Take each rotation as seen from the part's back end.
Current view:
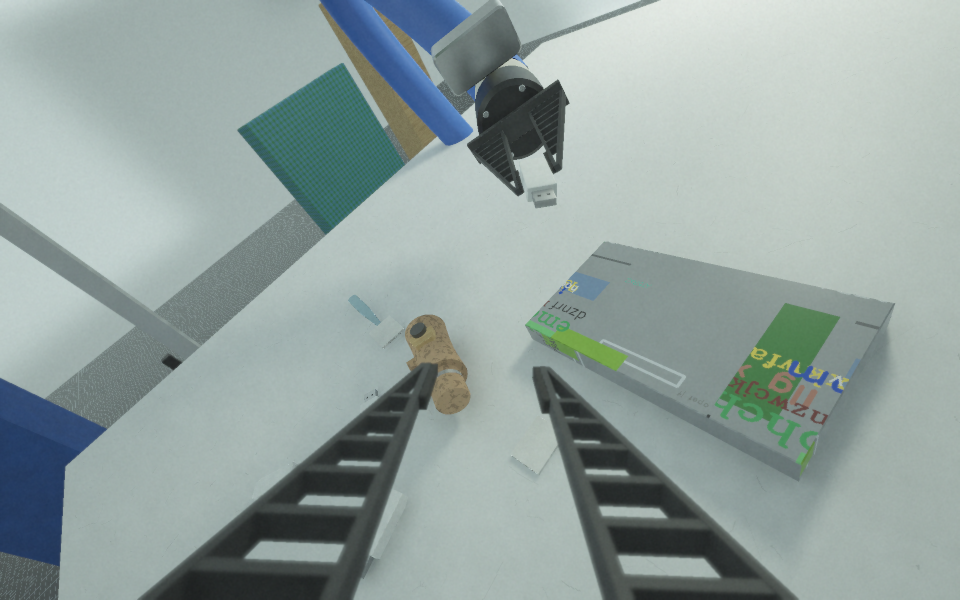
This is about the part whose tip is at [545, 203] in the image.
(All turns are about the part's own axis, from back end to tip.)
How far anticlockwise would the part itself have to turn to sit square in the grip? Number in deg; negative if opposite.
-25
